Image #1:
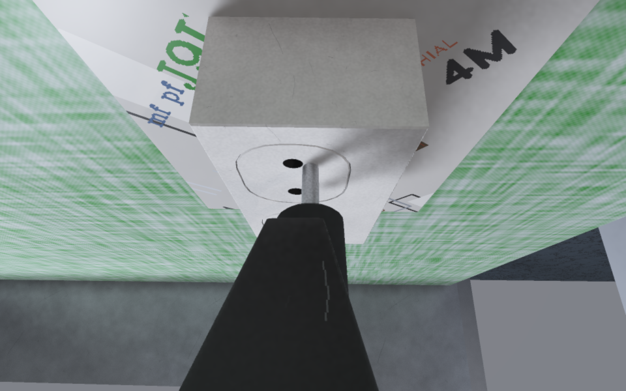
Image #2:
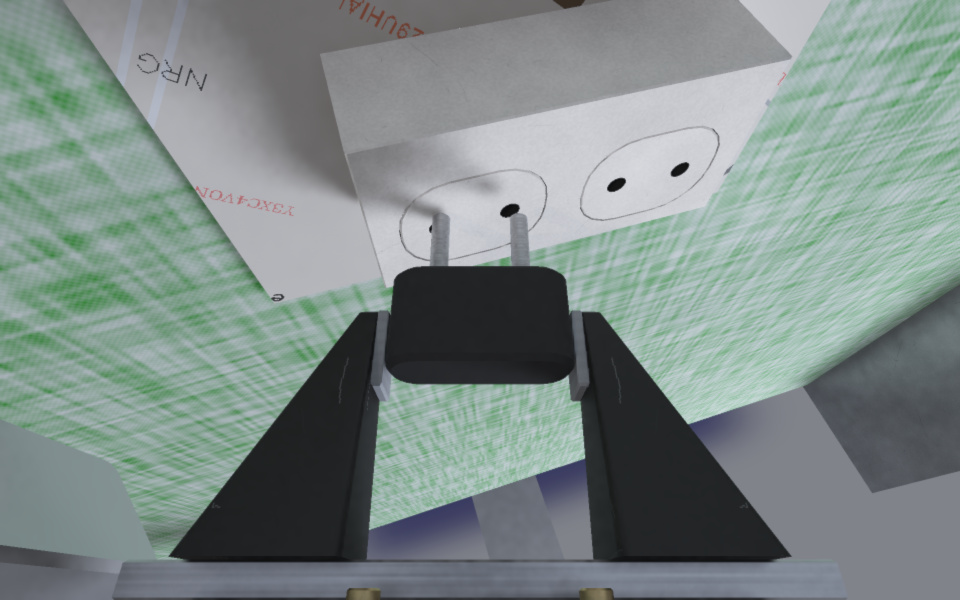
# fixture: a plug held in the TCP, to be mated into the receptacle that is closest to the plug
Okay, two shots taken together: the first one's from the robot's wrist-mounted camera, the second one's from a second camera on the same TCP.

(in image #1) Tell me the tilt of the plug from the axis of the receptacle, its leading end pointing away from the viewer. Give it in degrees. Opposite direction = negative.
17
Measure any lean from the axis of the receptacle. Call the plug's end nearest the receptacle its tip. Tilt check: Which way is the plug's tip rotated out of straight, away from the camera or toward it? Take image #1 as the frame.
The tip is rotated 17° away from the camera.
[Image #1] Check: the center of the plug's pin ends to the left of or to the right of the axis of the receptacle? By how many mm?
Right, 5 mm
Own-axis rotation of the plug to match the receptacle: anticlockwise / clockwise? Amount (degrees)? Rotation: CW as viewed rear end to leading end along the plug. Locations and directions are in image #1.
0°
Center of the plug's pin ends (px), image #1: (310, 190)
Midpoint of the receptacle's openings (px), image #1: (294, 178)
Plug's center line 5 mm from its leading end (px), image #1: (310, 204)
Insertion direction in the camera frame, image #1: [0.02, -0.93, 0.38]
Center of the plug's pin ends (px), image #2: (480, 217)
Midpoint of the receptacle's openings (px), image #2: (474, 219)
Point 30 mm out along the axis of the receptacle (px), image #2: (512, 317)
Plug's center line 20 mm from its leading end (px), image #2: (480, 285)
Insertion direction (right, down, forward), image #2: [-0.29, -0.83, 0.47]
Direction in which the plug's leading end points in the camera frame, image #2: [0.00, -0.86, 0.51]
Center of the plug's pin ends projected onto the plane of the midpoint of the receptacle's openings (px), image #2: (475, 206)
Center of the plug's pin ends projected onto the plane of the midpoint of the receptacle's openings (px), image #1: (310, 179)
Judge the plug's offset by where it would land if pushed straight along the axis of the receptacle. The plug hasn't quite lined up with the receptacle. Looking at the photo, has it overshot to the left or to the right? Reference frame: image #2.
It has overshot to the right.
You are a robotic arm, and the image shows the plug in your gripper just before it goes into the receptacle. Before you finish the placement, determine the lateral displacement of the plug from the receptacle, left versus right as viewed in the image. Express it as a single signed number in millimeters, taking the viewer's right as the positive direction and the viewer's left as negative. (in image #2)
+1 mm
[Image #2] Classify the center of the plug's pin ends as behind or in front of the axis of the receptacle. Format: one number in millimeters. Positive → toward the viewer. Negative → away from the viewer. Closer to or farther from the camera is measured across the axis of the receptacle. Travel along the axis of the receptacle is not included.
5
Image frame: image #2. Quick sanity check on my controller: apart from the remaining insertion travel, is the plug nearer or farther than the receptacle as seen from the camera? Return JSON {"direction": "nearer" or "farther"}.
{"direction": "nearer"}
